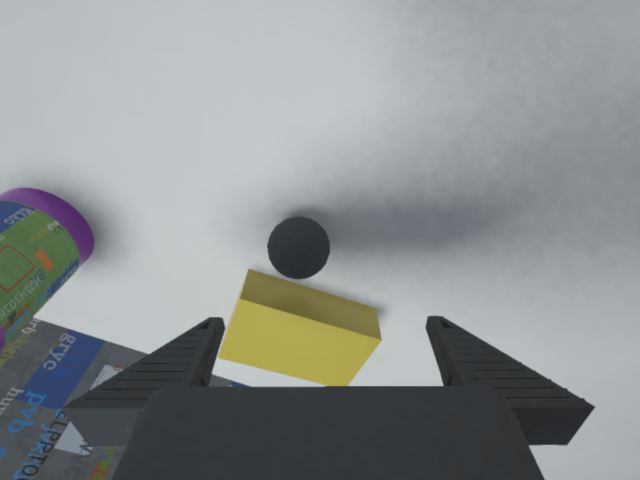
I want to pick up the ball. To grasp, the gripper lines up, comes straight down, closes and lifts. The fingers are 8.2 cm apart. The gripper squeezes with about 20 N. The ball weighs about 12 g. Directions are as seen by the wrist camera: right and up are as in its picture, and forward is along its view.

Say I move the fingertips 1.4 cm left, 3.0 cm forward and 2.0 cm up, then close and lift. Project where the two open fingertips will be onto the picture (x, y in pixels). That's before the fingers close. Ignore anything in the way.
[212, 268] and [378, 267]

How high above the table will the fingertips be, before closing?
3.3 cm

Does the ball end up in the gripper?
No.
